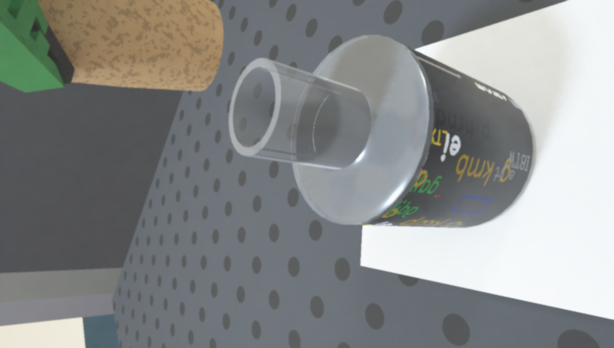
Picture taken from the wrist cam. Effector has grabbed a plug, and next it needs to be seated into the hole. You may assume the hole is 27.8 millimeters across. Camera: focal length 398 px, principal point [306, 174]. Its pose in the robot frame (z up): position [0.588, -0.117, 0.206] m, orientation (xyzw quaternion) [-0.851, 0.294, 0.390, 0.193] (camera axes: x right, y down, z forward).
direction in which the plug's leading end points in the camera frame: [0.78, 0.00, 0.63]
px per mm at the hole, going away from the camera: 1.5
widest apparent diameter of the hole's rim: 82 px
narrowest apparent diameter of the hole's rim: 40 px
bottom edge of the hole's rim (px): [243, 146]
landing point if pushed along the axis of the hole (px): [276, 70]
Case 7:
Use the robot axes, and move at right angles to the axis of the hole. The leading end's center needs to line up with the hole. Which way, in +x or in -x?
-x
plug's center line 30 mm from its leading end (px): [81, 20]
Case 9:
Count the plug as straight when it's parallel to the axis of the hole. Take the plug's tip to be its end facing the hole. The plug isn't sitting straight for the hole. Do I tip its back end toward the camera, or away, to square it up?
Away
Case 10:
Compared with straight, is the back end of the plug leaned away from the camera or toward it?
Toward the camera
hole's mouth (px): [252, 107]
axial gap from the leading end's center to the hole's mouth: 24.8 mm
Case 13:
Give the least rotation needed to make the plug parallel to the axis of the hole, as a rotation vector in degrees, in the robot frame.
[-5, 3, 0]
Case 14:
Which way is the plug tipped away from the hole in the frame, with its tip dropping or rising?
rising
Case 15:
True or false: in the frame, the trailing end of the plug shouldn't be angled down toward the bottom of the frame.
True
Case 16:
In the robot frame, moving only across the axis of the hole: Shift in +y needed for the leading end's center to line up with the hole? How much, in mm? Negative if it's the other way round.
0.7
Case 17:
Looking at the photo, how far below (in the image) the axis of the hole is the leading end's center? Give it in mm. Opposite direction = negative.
-13.6
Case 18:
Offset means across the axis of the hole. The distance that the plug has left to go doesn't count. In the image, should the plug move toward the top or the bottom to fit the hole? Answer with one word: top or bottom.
bottom
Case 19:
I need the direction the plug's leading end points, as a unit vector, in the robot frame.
[0.06, 0.08, -1.00]
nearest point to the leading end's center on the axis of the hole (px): [182, 90]
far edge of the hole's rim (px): [234, 100]
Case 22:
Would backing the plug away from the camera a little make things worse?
No
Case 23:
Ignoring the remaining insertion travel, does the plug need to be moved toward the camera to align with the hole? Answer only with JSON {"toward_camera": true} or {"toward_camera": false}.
{"toward_camera": false}
